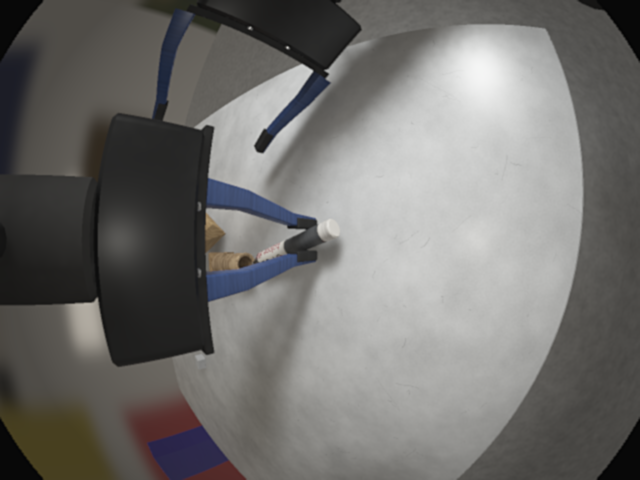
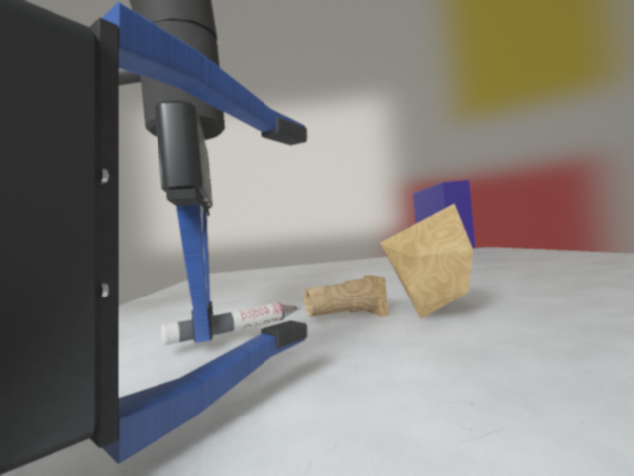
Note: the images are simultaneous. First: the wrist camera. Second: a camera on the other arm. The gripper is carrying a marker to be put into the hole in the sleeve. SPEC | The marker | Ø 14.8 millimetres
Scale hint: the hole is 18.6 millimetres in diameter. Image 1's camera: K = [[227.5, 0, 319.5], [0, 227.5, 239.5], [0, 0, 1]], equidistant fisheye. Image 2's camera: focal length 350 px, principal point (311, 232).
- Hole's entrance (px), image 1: (246, 264)
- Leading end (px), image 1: (252, 263)
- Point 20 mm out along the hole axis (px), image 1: (256, 264)
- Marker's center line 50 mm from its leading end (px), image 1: (281, 251)
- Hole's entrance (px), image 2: (308, 302)
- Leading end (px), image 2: (301, 307)
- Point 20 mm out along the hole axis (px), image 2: (285, 305)
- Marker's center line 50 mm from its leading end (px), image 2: (246, 318)
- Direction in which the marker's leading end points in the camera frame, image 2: [0.86, -0.07, 0.51]
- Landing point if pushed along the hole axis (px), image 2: (308, 306)
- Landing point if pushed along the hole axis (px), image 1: (249, 263)

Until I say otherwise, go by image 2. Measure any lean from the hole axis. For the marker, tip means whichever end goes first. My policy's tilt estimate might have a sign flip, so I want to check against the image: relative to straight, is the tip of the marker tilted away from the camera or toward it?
The tip is tilted away from the camera.

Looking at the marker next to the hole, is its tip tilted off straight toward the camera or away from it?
Its tip is tilted off away from the camera.

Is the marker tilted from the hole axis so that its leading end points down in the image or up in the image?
Up

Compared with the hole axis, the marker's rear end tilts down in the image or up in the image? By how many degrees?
Down, 2 degrees

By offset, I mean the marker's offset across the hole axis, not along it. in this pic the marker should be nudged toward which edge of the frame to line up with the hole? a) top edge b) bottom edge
a

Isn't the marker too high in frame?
No

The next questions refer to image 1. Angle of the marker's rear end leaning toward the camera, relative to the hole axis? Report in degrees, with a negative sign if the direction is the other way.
1

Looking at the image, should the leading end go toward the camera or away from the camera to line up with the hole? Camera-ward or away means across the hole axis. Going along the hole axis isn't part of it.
Toward

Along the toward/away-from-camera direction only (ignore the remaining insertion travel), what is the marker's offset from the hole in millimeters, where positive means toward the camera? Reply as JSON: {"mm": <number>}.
{"mm": -3.5}

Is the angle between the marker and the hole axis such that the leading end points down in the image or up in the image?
Down
